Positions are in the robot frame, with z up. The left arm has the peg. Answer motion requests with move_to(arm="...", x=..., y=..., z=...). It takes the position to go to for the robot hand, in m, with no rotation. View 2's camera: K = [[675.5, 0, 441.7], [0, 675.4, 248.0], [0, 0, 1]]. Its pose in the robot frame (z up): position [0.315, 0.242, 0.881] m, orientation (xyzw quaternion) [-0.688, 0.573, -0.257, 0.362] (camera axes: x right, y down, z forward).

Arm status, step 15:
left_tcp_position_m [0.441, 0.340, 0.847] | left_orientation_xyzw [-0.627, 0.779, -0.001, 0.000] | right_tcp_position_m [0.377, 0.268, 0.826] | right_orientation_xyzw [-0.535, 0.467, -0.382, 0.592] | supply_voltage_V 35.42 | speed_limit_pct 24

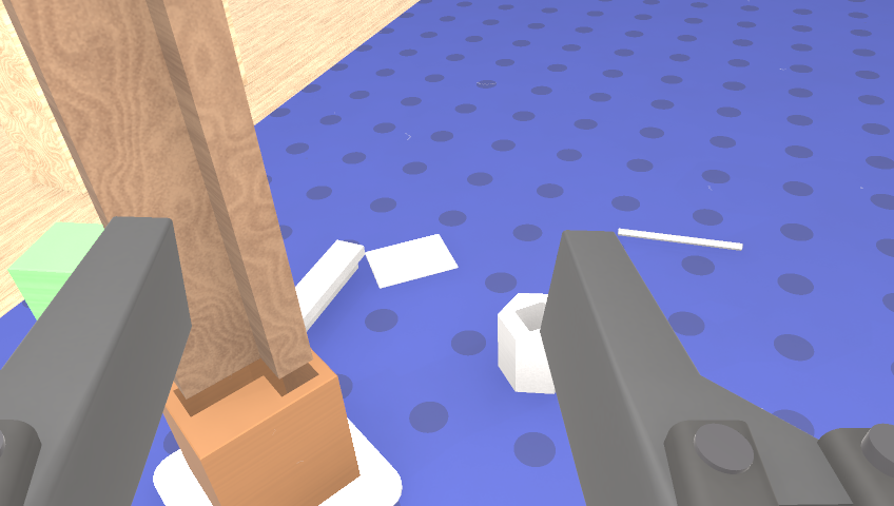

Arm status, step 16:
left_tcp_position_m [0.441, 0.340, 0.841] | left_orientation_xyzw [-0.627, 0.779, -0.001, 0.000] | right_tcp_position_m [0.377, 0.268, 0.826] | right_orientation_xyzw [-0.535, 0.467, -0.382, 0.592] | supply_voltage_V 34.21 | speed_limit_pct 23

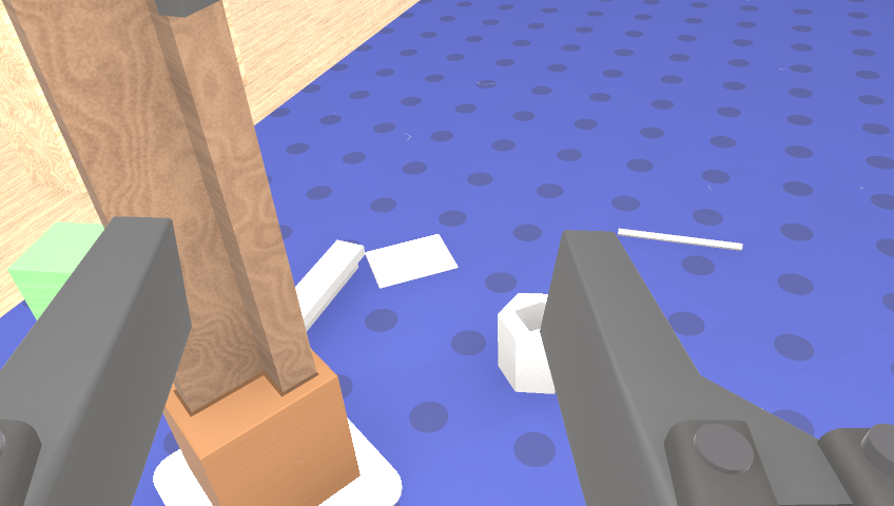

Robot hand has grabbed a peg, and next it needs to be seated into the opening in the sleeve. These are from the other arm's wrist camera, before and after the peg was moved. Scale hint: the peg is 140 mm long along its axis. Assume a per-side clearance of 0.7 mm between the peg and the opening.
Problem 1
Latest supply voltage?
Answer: 34.21 V
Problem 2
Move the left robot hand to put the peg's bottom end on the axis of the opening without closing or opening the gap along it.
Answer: move_to(arm="left", x=0.441, y=0.340, z=0.841)
